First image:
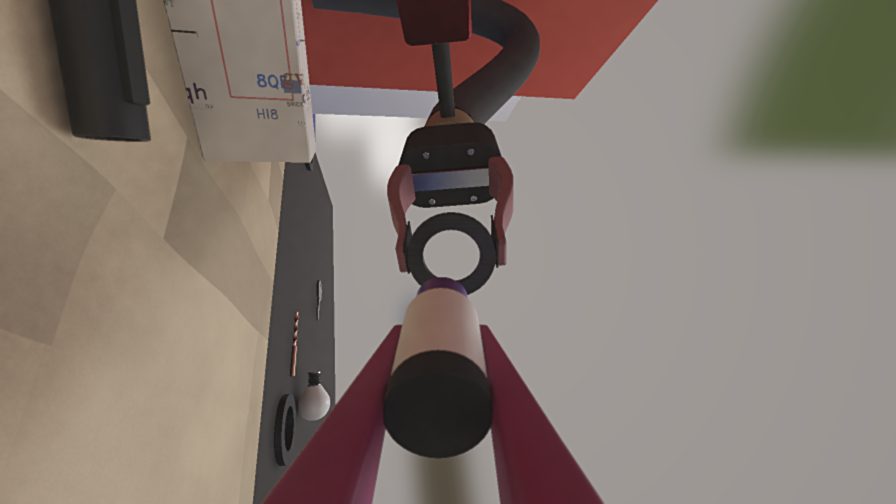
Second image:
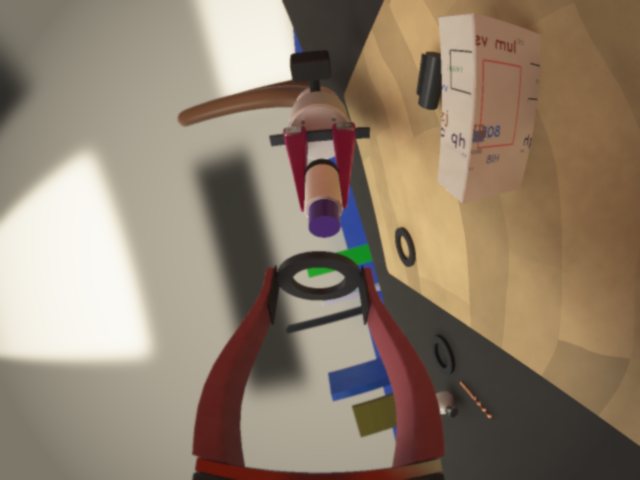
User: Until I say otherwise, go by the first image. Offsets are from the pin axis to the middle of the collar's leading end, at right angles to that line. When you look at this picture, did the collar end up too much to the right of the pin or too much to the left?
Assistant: right
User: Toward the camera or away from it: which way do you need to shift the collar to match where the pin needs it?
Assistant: Away
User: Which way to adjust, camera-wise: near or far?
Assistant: Far.
